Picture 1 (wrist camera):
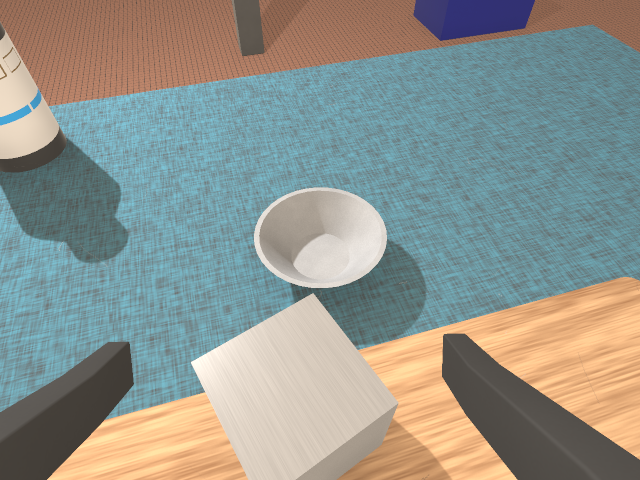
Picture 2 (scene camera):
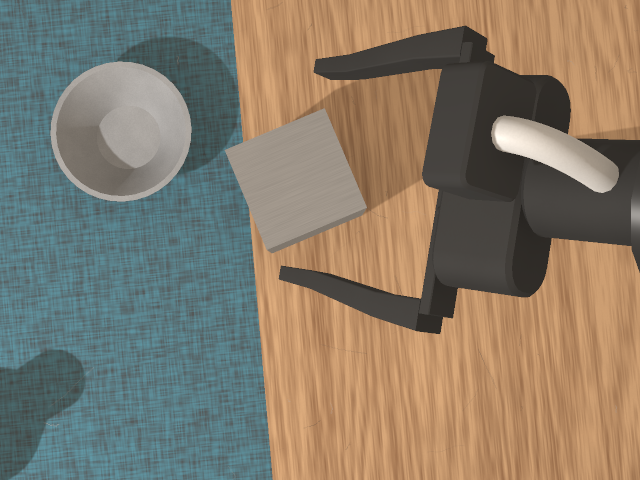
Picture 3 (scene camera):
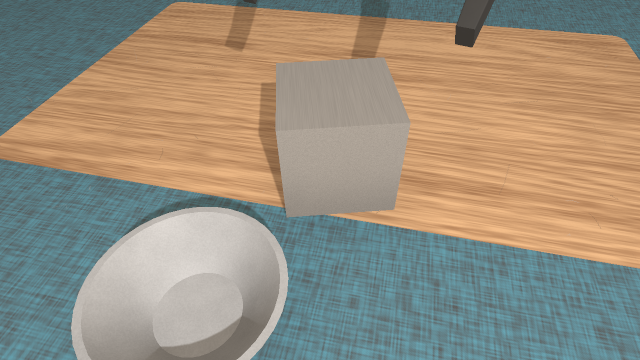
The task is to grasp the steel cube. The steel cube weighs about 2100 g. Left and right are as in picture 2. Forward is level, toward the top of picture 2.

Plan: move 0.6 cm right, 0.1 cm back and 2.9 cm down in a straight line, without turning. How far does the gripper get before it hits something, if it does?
All the way
